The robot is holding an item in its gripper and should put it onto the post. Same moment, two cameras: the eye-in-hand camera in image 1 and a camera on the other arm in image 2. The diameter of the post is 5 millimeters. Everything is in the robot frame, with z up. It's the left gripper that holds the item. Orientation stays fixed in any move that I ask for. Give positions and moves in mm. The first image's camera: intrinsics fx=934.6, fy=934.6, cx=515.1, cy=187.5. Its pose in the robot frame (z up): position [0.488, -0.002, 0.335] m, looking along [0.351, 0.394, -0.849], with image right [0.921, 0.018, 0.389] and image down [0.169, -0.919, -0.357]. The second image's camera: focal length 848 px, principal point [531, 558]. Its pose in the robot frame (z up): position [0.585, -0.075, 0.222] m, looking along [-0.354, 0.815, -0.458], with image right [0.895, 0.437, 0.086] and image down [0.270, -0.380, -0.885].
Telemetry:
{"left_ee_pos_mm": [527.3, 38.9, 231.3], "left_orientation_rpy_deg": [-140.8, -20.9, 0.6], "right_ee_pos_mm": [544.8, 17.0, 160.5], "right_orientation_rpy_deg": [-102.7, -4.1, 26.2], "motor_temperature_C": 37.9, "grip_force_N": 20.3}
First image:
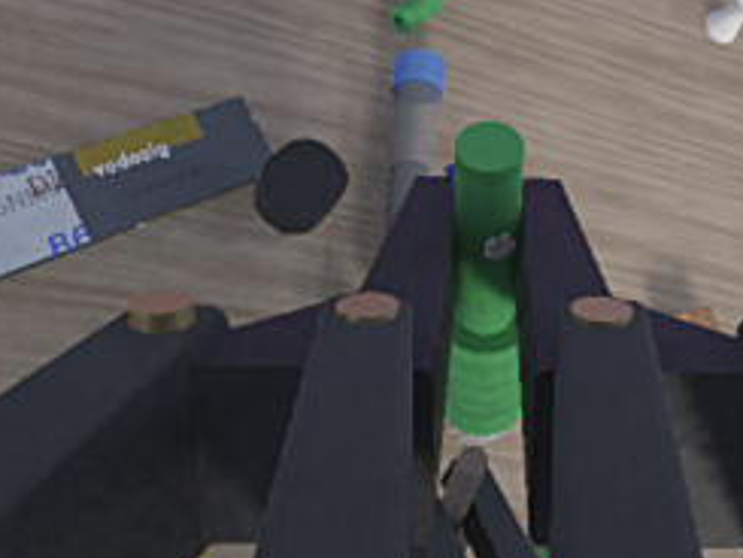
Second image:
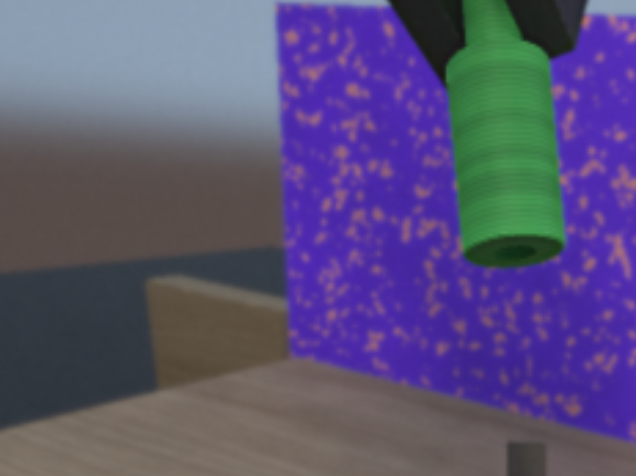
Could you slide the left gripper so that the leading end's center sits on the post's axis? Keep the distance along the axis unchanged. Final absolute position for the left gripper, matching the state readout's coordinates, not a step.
[529.5, 38.8, 231.8]

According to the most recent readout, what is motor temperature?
37.9 C

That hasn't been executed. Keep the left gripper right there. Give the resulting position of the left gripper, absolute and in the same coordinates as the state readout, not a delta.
[527.3, 38.9, 231.3]
